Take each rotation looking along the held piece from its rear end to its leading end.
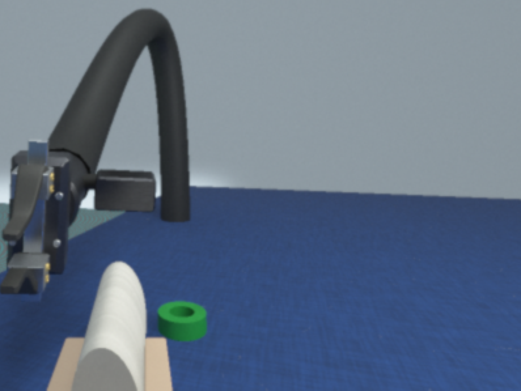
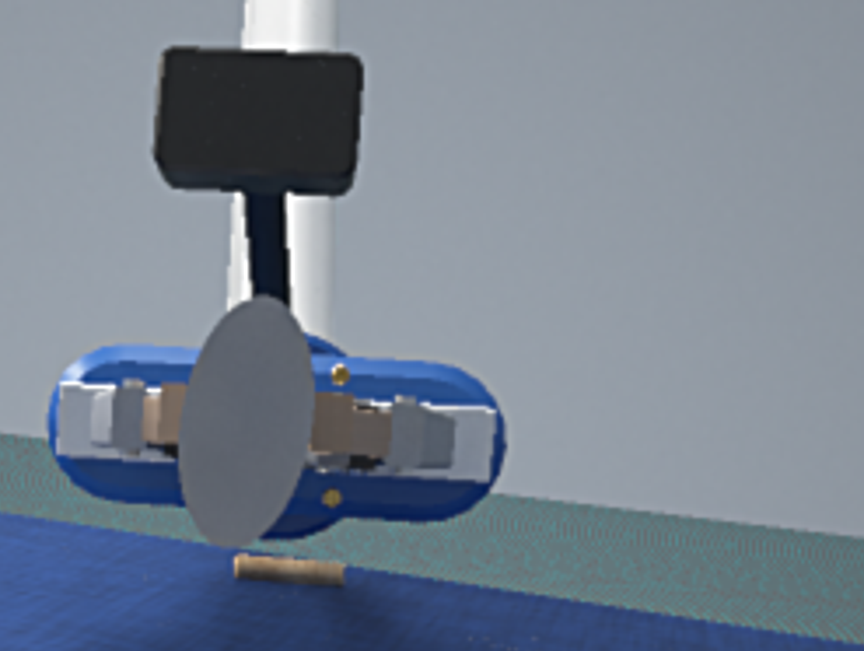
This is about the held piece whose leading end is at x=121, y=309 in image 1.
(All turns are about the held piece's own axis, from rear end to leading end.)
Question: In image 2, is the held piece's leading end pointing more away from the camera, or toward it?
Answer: toward
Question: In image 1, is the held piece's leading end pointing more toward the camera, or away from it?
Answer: away
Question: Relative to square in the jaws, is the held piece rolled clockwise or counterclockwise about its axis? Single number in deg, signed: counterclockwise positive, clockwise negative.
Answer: 6
